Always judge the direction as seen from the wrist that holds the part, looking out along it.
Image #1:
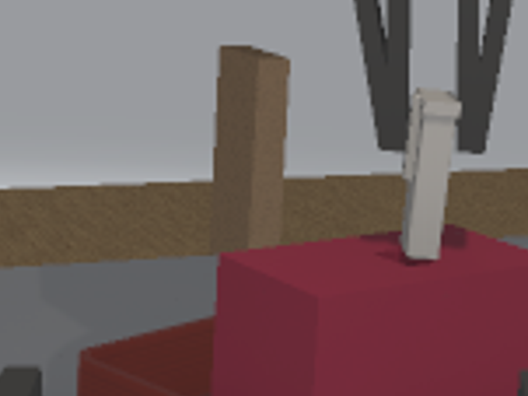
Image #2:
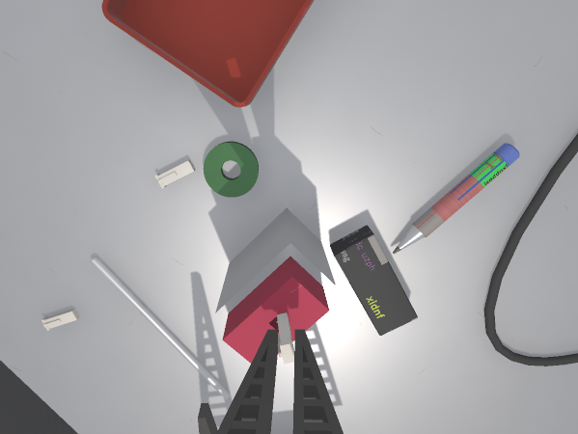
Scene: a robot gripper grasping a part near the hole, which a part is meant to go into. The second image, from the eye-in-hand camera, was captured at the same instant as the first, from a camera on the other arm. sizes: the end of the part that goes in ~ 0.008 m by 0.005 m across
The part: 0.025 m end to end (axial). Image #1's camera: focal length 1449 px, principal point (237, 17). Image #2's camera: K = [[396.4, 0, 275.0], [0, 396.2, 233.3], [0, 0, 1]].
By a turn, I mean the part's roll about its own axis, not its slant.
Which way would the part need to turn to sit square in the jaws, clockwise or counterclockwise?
clockwise
